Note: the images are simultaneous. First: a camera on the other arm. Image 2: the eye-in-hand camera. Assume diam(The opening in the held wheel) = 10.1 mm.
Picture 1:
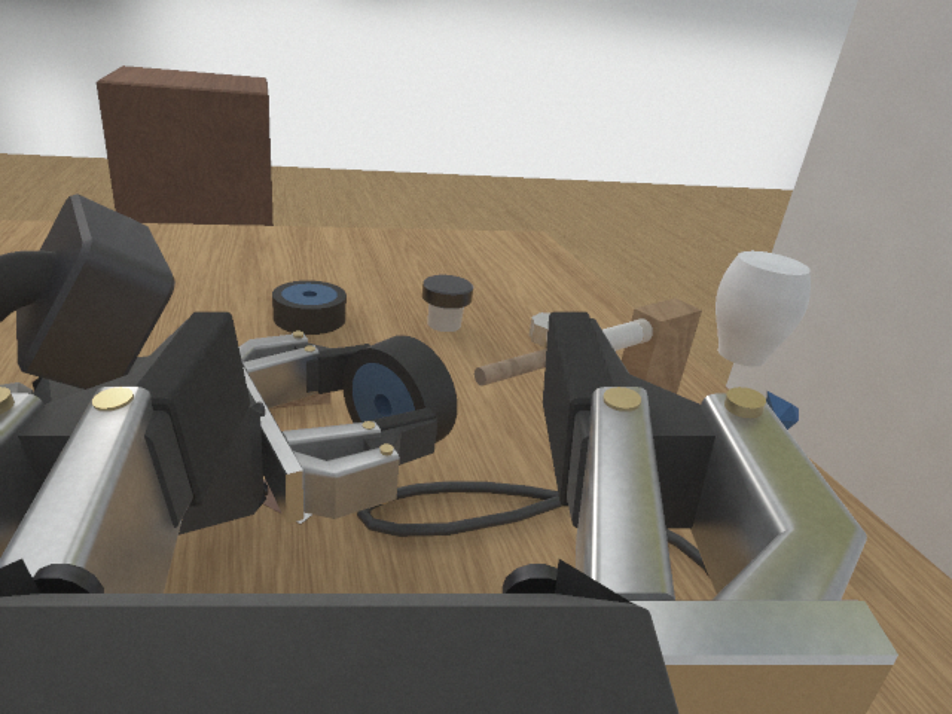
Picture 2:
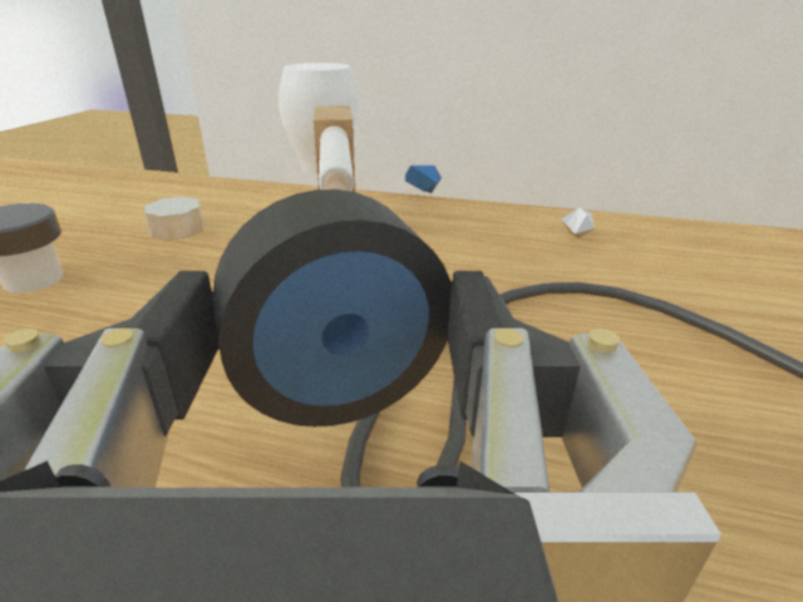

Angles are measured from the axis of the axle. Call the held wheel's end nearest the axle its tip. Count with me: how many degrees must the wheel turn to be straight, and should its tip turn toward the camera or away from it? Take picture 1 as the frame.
11.4 degrees, toward the camera.
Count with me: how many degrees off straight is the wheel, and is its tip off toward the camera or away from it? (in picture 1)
11.4 degrees, away from the camera.
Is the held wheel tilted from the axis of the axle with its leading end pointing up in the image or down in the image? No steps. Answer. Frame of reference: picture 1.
up
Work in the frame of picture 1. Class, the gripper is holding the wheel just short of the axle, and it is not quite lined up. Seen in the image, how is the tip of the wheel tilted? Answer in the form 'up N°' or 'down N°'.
up 8.7°
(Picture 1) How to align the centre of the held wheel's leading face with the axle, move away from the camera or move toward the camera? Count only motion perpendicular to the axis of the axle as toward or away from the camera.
toward
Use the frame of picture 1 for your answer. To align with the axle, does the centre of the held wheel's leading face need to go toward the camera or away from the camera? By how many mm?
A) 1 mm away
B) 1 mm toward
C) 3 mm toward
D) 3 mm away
C
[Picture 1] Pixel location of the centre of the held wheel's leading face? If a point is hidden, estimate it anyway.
[414, 389]
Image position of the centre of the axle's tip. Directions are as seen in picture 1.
[480, 376]
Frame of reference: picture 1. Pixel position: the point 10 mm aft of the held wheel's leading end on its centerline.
[398, 397]
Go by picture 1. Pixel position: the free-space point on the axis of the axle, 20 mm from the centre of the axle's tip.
[444, 387]
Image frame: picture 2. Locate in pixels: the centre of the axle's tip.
[339, 234]
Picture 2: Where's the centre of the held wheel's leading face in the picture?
[323, 290]
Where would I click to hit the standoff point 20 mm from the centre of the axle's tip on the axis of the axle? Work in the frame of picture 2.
[340, 265]
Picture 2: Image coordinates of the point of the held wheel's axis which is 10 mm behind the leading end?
[334, 312]
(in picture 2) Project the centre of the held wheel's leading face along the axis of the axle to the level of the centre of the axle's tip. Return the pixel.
[323, 235]
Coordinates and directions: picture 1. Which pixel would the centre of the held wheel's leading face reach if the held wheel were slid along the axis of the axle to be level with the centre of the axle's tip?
[474, 372]
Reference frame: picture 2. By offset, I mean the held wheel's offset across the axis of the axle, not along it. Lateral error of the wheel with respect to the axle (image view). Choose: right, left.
Left
